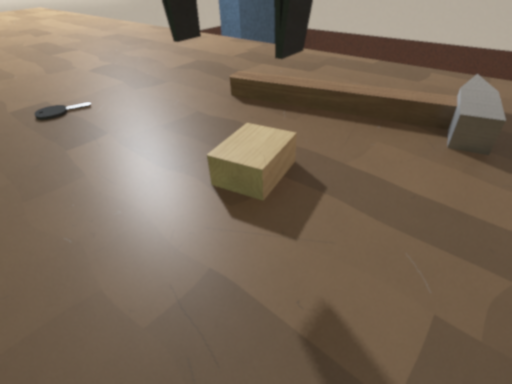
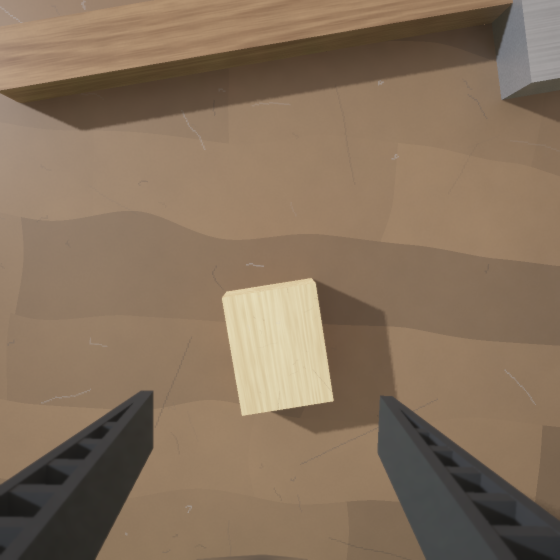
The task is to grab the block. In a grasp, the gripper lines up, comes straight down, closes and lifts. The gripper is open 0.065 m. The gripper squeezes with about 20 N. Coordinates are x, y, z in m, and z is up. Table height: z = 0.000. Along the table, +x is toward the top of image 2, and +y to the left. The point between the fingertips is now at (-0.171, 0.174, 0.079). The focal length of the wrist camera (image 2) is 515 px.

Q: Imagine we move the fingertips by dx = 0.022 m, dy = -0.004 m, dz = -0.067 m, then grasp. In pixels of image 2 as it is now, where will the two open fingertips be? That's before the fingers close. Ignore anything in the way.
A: (200, 308) and (356, 312)

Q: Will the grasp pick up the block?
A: Yes

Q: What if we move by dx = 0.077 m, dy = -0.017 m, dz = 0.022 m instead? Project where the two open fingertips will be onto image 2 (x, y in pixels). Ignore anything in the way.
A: (198, 132) and (476, 141)

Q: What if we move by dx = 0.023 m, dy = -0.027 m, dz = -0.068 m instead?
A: (254, 305) and (410, 309)

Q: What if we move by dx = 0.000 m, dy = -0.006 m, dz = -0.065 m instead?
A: (204, 362) and (361, 366)

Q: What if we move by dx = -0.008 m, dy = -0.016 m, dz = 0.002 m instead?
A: (208, 447) and (434, 452)

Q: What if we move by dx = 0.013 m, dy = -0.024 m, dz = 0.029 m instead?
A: (229, 407) and (508, 413)

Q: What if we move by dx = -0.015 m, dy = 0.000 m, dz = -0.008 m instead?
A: (160, 458) and (372, 462)
